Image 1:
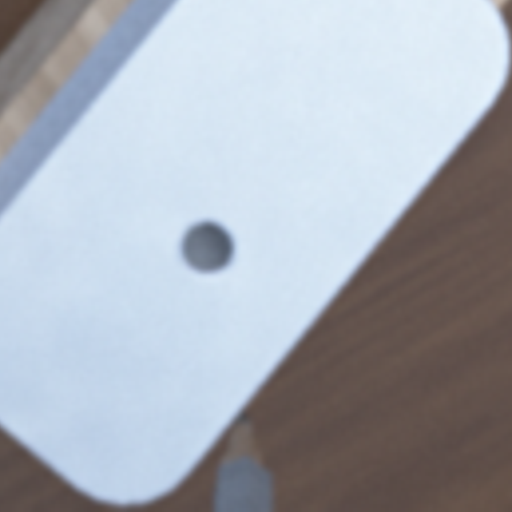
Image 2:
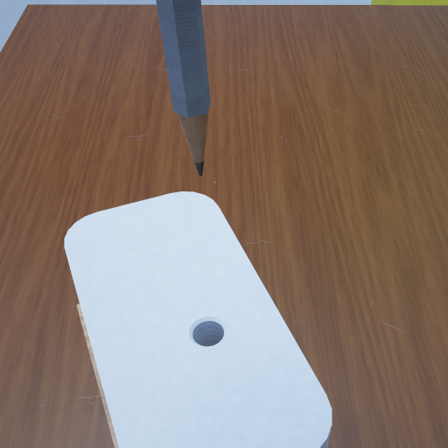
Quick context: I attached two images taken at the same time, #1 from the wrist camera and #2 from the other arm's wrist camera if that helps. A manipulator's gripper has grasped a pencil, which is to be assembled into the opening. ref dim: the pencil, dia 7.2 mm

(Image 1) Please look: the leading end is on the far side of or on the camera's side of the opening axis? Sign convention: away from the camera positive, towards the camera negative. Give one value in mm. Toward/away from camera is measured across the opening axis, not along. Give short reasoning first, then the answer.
Image 1: leading end at [242, 413], opening at [207, 250]
Image 2: leading end at [200, 175], opening at [208, 331]
Let g be the gap along the axis, d the offset away from image 1's camera, and s the offset to the right in image 1
s ≈ 5.7 mm
In image 1 it looks 19.0 mm out along the axis: 0.41 g + 0.91 d - 0.02 s = 19.0
In image 2 it looks 32.1 mm out along the axis: 0.6 g - 0.52 d + 0.62 s = 32.1
Solving: g = 47.3 mm, d = -0.3 mm
Answer: -0.3
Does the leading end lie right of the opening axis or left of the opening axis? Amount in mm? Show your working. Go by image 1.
Leading end at [242, 413], opening at [207, 250]
Gap along the axis ≈ 47.5 mm
Pushed straight in, it lands at [243, 248]
Its miss has a component of 35.8 px right
Scale that way ≈ 6.23 px/mm
Offset = 35.8 / 6.23 = 5.7 mm
Answer: 5.7 mm right
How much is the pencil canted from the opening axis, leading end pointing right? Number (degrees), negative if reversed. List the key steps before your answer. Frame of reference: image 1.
Leading end at [242, 413]
10 mm back along its center line: [242, 459]
If it were straight, that would be at [242, 459]
The difference has a component of 0.3 px right
At about 8.14 px/mm, that's 0.3 / 8.14 = 0.0 mm
Its tail end leans asin(0.0 / 10) = 0° that way
Answer: 0
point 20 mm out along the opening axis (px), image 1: [203, 311]
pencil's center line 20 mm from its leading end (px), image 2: [189, 83]
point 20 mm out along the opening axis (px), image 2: [200, 282]
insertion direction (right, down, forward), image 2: [-0.04, 0.65, 0.76]
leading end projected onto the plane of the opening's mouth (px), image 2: [218, 315]
